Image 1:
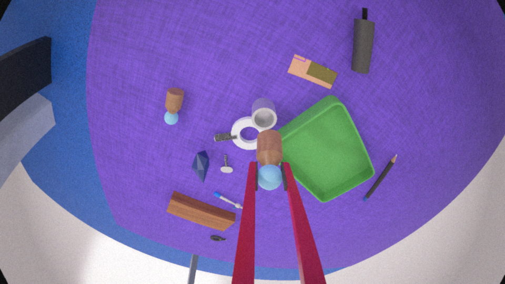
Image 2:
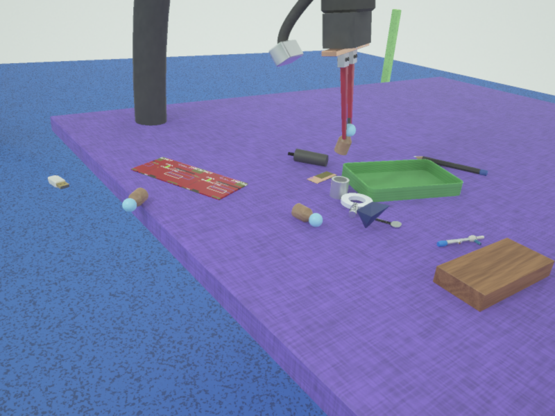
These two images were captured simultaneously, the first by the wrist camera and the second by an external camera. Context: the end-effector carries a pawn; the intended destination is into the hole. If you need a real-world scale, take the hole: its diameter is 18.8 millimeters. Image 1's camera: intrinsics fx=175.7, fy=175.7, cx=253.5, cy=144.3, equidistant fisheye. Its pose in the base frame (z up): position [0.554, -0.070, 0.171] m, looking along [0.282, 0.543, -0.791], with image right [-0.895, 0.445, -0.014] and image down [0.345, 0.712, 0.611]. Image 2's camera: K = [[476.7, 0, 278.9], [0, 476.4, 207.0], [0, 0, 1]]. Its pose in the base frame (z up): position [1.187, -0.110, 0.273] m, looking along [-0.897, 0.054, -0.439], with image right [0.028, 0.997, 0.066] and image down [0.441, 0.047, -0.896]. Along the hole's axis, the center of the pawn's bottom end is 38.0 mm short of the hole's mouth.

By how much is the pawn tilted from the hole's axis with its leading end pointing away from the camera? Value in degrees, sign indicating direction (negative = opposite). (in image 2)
+6
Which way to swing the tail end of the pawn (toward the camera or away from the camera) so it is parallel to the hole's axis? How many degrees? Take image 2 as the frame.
6° away
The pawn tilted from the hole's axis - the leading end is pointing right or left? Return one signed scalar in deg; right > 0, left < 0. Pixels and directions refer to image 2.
-14
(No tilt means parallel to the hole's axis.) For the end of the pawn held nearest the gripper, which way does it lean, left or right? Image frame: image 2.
right
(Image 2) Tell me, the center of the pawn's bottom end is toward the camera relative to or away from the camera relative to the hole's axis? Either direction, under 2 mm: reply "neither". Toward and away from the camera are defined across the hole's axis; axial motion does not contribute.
Away
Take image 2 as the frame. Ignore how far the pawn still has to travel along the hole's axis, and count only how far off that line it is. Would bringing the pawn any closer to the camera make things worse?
No
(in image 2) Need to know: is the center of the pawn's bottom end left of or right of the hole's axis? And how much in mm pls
5.0 mm left
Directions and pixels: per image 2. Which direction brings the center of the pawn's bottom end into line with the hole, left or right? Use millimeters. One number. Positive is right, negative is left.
+5.0
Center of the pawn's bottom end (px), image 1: (269, 137)
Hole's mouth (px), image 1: (264, 119)
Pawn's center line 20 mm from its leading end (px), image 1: (269, 159)
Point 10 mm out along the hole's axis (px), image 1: (264, 124)
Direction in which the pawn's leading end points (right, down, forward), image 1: [0.04, -0.80, 0.60]
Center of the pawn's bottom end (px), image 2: (340, 151)
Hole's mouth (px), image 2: (340, 179)
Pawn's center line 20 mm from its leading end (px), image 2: (345, 139)
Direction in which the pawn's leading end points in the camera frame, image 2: [-0.29, 0.79, 0.54]
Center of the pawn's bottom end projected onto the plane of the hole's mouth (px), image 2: (336, 177)
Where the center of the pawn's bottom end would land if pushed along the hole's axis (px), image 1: (266, 113)
